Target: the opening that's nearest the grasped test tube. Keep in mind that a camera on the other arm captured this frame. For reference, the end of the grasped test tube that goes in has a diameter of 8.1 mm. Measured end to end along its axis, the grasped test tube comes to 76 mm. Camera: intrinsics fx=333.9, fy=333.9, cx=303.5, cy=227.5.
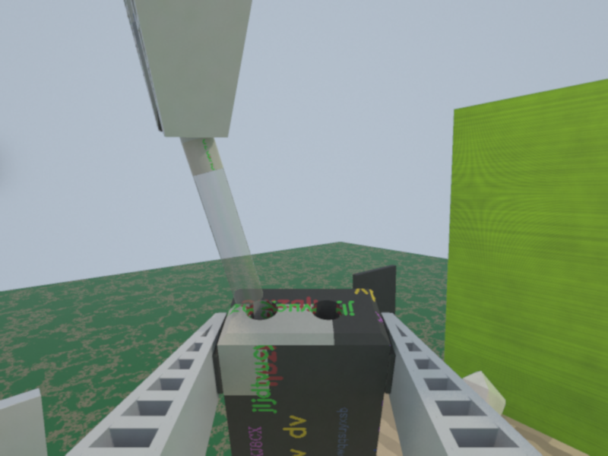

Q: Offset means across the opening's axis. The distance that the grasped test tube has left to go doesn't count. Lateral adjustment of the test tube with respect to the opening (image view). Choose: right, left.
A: Right
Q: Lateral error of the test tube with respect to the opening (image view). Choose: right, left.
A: Left
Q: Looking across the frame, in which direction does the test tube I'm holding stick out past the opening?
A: To the left.
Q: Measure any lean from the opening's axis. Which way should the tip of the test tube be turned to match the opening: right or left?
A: Left
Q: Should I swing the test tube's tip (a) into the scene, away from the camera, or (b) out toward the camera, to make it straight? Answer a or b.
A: a
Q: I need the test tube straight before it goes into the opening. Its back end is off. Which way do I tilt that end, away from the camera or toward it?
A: Toward the camera.
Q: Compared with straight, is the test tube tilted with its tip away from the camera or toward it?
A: It's tilted with its tip toward the camera.
